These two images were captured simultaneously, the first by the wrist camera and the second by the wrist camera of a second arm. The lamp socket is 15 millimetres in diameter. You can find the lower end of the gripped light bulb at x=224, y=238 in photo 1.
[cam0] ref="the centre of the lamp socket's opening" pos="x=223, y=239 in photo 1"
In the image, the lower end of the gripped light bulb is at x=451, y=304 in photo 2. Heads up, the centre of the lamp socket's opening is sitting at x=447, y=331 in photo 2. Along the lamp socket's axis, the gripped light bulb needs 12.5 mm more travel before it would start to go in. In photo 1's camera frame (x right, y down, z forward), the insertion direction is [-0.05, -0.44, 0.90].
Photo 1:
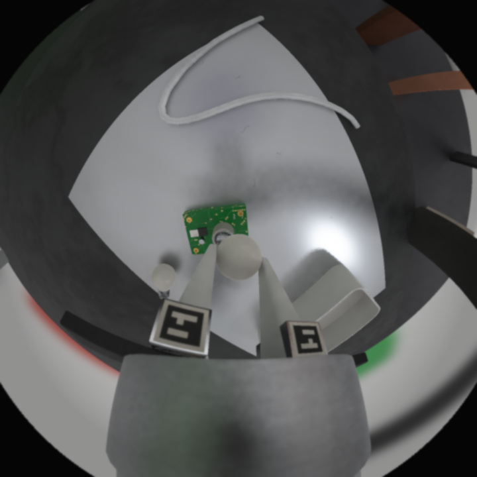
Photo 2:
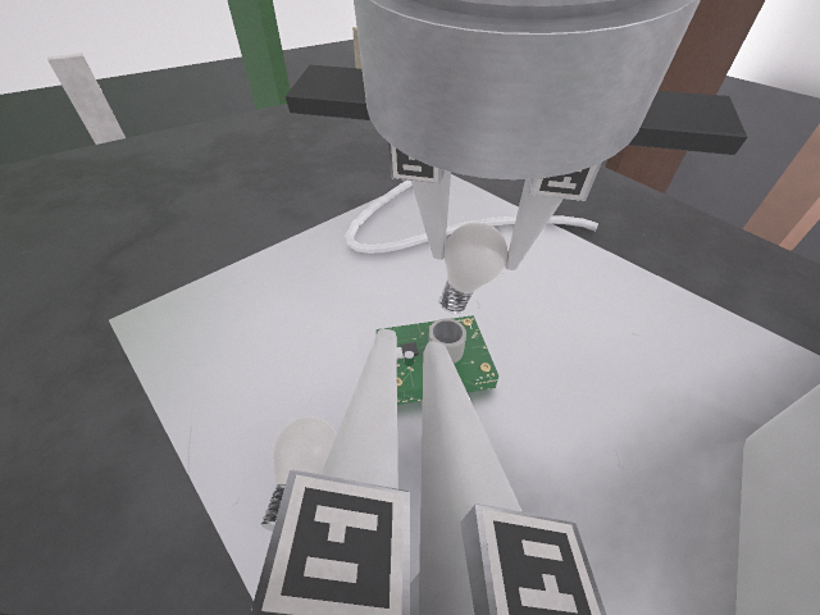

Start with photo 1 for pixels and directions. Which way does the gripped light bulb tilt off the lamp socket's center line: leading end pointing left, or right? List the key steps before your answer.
Leading end at x=224, y=238
30 mm back along its center line: x=238, y=256
If it were straight, that would be at x=224, y=261
The difference has a component of 13.9 px right
At about 1.66 px/mm, that's 13.9 / 1.66 = 8.4 mm
Its back end leans asin(8.4 / 30) = 16° that way, so its leading end points left
Answer: left
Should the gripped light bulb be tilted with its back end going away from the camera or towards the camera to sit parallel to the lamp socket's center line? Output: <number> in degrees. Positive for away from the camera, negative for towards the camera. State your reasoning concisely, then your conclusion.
Leading end at x=224, y=238
30 mm back along its center line: x=238, y=256
If it were straight, that would be at x=224, y=261
The difference has a component of 3.7 px towards the camera
At about 1.39 px/mm, that's 3.7 / 1.39 = 2.7 mm
Its back end leans asin(2.7 / 30) = 5° that way, so its leading end points away from the camera
Answer: 5
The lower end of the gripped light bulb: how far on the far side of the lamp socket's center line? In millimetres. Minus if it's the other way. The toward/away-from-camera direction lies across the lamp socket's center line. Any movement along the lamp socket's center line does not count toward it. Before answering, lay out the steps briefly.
Photo 1: leading end at x=224, y=238, lamp socket at x=223, y=239
Photo 2: leading end at x=451, y=304, lamp socket at x=447, y=331
Let g be the gap along the axis, d the offset away from photo 1's camera, and s the offset to the right in photo 1
s ≈ 1.4 mm
In photo 1 it looks -0.3 mm out along the axis: 0.45 g + 0.9 d - 0.01 s = -0.3
In photo 2 it looks 13.3 mm out along the axis: 0.65 g - 0.75 d + 0.13 s = 13.3
Solving: g = 12.6 mm, d = -6.6 mm
Answer: -6.6
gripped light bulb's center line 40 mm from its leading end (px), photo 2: x=483, y=236
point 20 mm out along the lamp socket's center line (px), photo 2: x=450, y=303
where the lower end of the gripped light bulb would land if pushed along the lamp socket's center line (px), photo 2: x=449, y=322
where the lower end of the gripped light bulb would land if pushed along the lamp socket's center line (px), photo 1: x=225, y=232
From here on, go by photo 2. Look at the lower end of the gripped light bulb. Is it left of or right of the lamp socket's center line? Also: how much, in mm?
right, 0.3 mm
